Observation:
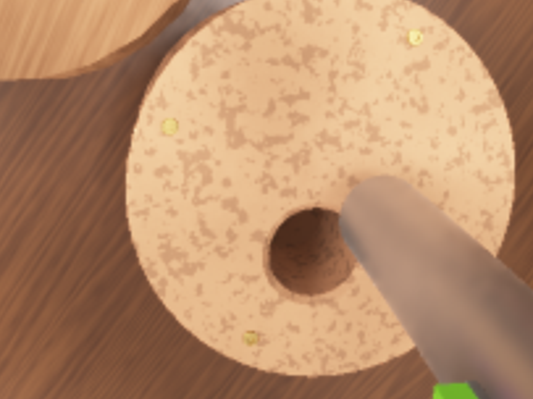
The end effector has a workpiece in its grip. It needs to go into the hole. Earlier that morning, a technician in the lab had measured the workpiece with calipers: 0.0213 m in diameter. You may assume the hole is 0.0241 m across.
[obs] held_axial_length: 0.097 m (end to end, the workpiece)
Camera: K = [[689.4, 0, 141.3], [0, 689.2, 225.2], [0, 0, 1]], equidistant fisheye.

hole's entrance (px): [315, 255]
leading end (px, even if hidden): [379, 215]
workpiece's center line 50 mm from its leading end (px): [458, 303]
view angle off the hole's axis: 23°
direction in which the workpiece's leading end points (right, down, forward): [0.03, -0.33, 0.94]
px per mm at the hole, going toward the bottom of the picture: 3.7
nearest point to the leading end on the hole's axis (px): [323, 266]
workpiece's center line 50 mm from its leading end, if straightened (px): [460, 291]
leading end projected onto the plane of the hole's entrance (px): [368, 205]
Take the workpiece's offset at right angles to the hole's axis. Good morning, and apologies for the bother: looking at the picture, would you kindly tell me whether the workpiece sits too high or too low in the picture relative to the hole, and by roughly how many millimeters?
Too high, by 13.2 mm
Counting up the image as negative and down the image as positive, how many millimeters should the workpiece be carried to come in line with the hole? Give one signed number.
+13.2 mm
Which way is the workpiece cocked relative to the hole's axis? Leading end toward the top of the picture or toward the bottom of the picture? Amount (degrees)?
up, 3°
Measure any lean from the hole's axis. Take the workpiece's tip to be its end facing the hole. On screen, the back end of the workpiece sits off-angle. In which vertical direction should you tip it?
Up
